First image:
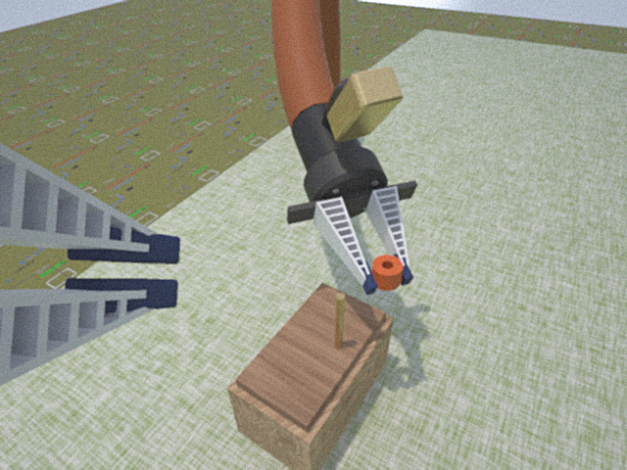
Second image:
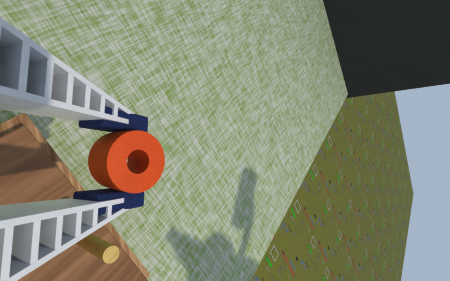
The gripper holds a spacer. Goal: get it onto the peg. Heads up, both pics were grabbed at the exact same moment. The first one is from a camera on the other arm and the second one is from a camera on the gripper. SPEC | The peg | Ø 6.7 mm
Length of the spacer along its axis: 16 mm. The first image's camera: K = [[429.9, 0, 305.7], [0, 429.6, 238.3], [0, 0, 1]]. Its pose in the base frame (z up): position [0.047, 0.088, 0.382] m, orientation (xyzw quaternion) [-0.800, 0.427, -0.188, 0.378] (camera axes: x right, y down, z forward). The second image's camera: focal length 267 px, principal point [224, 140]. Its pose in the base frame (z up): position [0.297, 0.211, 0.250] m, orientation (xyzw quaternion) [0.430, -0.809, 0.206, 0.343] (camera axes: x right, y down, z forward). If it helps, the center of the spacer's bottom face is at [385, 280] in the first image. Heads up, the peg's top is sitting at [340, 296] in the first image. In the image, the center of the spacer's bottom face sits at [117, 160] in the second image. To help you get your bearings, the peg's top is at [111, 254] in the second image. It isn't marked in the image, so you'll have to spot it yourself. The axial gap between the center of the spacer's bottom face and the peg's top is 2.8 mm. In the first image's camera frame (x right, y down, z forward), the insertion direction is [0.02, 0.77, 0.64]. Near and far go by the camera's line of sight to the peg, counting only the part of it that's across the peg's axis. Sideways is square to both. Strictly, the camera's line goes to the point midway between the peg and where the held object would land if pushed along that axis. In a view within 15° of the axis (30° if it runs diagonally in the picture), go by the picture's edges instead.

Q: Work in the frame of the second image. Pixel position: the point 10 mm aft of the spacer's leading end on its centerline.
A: [129, 161]

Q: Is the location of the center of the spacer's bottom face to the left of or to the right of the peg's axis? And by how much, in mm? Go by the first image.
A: 32.6 mm right

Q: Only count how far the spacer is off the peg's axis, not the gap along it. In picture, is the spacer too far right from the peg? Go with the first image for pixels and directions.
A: Yes

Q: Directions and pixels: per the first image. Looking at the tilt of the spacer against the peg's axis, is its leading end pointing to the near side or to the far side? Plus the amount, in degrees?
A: 1 degree to the far side

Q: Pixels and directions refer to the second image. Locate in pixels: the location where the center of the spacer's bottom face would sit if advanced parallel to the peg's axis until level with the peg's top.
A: [114, 159]

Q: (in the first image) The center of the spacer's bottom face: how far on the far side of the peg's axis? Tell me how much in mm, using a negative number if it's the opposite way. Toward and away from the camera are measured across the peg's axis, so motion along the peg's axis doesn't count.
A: +18.3

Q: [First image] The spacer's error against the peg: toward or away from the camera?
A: Away

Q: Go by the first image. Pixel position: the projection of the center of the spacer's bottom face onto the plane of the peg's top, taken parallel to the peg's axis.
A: [385, 283]

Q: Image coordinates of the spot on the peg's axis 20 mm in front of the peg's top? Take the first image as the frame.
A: [341, 277]

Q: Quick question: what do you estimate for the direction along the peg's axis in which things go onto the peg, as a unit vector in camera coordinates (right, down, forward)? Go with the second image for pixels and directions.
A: [-0.73, 0.04, 0.68]

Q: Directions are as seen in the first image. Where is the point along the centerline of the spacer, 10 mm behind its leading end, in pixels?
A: [386, 271]

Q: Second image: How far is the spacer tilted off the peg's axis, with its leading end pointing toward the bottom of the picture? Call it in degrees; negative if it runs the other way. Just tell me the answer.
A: -1
